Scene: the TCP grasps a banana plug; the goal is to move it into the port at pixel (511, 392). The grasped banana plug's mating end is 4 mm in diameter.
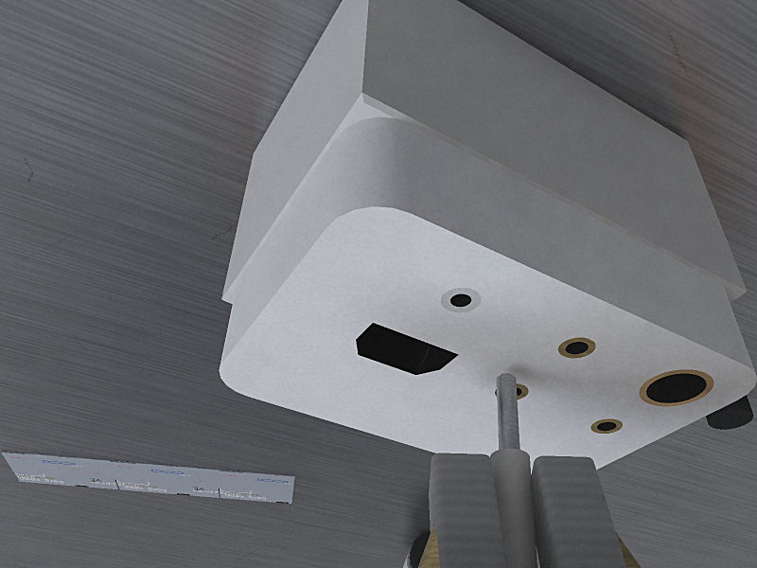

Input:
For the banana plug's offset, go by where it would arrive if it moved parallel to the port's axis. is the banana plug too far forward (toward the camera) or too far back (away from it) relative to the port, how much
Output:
too far forward, 11.0 mm

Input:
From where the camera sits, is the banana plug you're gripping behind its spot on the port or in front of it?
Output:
In front

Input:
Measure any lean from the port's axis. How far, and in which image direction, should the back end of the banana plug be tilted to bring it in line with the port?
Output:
3° to the right

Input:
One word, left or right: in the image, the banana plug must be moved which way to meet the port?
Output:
right

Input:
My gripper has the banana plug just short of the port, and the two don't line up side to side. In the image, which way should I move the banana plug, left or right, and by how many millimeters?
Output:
Right, 0.9 mm

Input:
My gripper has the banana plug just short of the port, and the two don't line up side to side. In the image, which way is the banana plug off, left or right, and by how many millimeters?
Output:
Left, 0.9 mm
